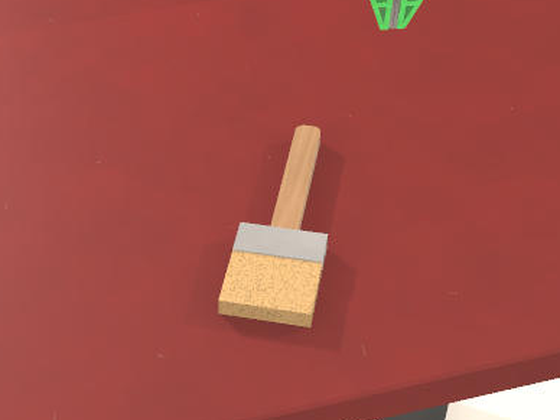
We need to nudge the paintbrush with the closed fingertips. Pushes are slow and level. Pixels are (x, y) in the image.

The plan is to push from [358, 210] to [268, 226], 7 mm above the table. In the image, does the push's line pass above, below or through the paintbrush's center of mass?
Above it

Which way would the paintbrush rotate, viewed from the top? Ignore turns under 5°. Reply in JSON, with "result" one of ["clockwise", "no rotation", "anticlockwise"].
{"result": "anticlockwise"}
